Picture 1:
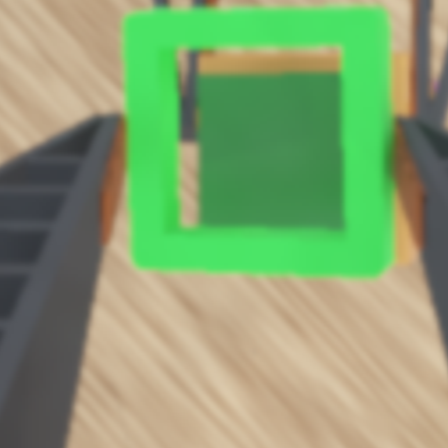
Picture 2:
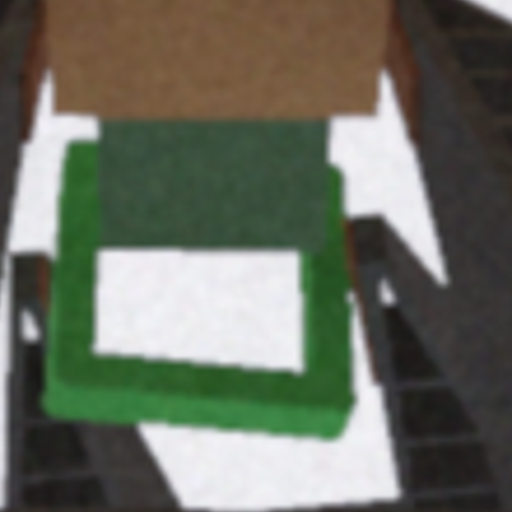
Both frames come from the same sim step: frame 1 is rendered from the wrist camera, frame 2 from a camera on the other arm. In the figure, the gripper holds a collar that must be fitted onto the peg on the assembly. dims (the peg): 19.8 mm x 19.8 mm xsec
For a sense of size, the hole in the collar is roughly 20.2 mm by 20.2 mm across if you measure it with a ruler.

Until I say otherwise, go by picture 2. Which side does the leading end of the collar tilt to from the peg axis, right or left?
Right
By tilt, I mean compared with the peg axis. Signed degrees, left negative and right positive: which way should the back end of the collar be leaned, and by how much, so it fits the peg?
+9°
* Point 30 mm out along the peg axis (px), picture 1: (242, 158)
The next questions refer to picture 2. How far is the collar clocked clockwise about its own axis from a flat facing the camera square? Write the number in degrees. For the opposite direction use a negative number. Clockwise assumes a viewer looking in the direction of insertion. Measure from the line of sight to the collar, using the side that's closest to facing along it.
14
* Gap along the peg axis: 10.7 mm
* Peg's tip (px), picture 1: (282, 157)
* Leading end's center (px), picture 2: (205, 267)
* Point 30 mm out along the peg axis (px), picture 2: (208, 377)
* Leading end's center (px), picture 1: (265, 136)
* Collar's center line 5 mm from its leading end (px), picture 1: (252, 142)
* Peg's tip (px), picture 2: (211, 171)
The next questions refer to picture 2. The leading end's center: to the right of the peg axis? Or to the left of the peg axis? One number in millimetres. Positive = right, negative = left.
-0.4
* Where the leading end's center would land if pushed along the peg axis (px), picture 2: (206, 189)
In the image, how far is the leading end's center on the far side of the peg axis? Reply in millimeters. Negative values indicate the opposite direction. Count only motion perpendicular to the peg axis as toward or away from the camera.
-2.3
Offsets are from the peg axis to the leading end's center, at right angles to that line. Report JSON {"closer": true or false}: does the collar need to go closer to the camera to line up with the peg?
{"closer": false}
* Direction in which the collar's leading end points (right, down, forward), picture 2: [0.13, -0.66, -0.74]
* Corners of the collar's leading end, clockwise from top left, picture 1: (140, 9), (390, 4), (396, 269), (149, 260)
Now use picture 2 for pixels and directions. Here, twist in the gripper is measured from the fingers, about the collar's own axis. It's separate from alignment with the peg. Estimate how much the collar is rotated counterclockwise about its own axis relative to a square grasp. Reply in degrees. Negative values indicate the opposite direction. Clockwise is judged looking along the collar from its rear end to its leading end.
2
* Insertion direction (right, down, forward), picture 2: [-0.02, -0.76, -0.65]
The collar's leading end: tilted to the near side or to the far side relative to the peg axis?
Near side
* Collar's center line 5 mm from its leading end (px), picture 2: (197, 296)
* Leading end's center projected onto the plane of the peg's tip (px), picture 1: (278, 137)
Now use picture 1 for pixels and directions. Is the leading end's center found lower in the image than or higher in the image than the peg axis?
Higher
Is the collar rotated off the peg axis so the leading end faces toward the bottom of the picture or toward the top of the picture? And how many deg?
Up, 8°
